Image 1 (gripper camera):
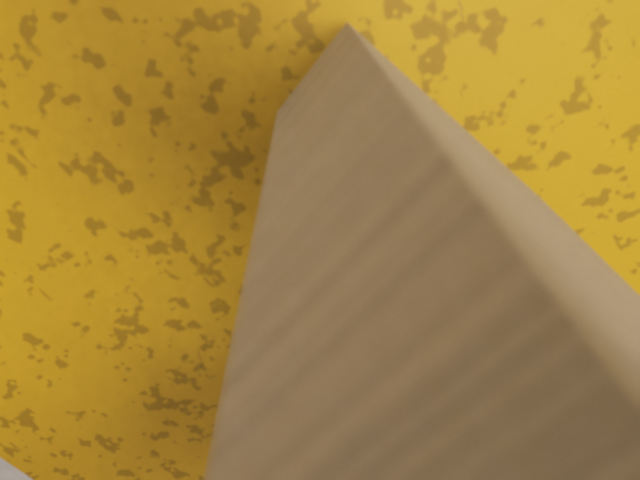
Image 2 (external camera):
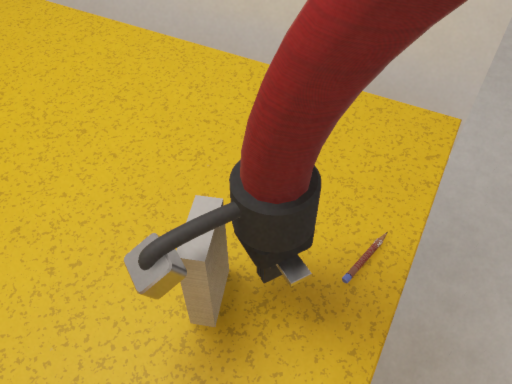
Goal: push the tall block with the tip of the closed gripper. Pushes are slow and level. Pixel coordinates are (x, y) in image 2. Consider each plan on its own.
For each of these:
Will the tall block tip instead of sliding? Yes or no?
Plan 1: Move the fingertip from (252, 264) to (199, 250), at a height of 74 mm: Yes
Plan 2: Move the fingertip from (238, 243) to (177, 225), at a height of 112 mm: Yes
